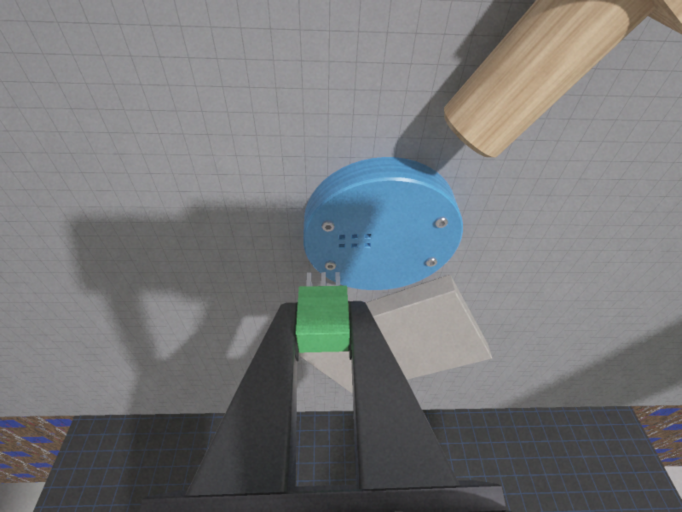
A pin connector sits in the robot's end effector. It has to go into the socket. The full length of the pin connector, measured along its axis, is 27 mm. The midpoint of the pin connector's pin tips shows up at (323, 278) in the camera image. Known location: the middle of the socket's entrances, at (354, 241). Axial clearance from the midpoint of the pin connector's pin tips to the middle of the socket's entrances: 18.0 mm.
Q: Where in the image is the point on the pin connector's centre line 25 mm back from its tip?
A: (323, 338)
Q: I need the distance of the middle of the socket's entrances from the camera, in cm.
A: 14.8 cm
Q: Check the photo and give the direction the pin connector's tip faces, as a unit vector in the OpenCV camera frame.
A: [-0.03, -0.72, 0.70]
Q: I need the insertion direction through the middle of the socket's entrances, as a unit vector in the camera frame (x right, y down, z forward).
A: [-0.03, -0.74, 0.67]
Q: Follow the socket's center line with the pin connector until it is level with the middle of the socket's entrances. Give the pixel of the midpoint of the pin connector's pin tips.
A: (323, 242)
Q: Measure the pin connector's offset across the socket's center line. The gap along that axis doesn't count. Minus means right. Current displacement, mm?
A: 12.3 mm
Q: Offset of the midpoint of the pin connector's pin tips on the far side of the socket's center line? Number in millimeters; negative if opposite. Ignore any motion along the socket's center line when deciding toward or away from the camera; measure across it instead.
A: 0.1
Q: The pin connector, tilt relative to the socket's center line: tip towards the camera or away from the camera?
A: away
